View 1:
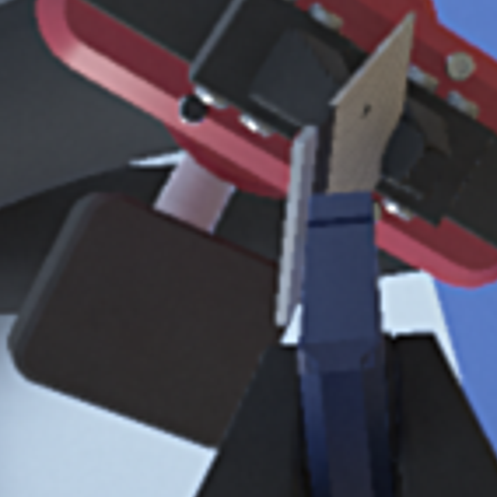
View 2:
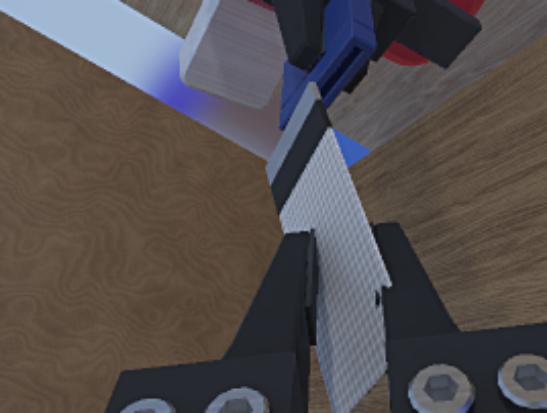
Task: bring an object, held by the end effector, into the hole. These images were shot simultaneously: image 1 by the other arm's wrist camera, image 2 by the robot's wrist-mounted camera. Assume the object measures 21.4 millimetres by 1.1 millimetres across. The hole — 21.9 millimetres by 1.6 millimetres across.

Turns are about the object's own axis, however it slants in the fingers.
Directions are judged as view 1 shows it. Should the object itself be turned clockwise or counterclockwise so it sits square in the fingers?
clockwise

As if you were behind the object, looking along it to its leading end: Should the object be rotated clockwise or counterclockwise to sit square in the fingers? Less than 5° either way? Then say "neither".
counterclockwise

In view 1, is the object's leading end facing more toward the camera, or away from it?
toward
